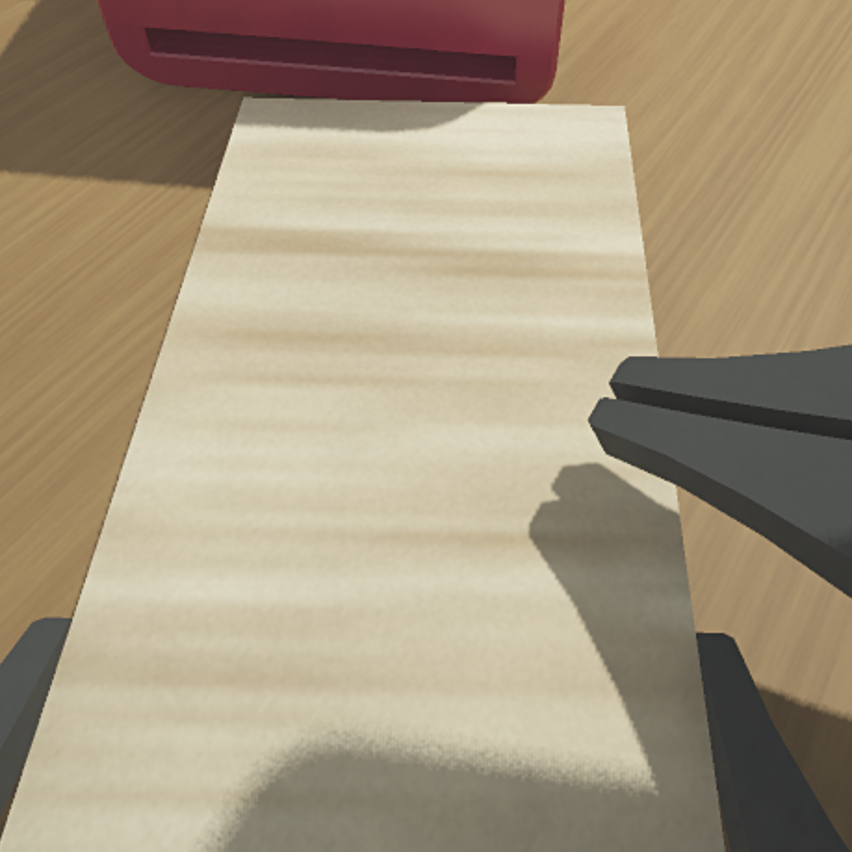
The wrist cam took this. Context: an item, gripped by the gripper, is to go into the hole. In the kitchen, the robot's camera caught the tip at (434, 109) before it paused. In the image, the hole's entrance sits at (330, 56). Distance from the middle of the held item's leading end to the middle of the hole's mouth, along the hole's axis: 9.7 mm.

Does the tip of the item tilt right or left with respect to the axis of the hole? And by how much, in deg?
3° left
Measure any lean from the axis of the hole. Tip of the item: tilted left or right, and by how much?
Left by 3°
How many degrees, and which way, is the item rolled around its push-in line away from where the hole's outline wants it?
2° counterclockwise.
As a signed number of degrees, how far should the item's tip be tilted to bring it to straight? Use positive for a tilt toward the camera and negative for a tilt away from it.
+2°
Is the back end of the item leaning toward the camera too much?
Yes
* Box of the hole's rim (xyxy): [143, 28, 516, 82]
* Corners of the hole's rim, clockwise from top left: (143, 28), (516, 58), (514, 82), (150, 53)
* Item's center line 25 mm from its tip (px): (422, 231)
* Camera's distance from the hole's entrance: 14.7 cm
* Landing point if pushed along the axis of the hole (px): (441, 69)
